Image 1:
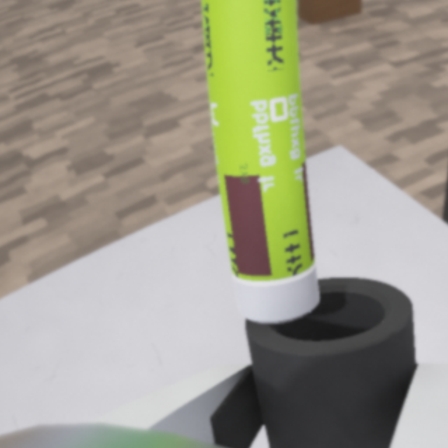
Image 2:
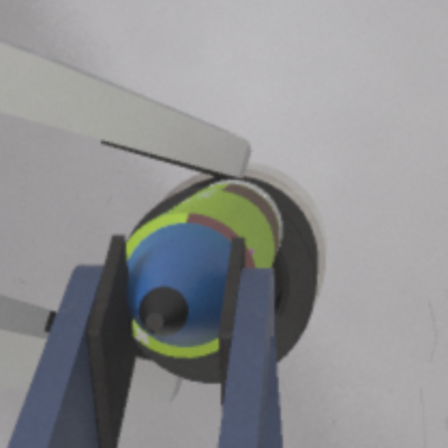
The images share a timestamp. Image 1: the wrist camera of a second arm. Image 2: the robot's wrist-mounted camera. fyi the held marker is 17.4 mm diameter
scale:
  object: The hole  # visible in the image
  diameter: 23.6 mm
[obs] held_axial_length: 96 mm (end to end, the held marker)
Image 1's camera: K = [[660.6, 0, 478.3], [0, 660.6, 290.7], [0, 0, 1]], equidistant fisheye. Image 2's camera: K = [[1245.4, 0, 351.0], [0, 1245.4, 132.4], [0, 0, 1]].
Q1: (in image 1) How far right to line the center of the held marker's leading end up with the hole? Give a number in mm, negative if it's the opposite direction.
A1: 10.1
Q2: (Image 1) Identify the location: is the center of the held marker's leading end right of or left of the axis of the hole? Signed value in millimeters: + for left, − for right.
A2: 10.1
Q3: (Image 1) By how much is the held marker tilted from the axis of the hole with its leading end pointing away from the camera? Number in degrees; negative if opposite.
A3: 0
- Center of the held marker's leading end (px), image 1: (279, 306)
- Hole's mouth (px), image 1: (328, 310)
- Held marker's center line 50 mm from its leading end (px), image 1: (252, 63)
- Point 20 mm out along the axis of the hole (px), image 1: (318, 218)
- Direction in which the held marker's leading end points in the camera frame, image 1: [0.00, 0.91, 0.42]
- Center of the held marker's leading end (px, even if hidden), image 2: (233, 229)
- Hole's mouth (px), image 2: (216, 285)
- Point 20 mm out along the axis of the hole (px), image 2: (204, 302)
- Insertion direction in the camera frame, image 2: [-0.01, -0.02, 1.00]
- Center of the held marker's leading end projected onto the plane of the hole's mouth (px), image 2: (233, 228)
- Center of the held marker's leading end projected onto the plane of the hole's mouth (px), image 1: (279, 311)
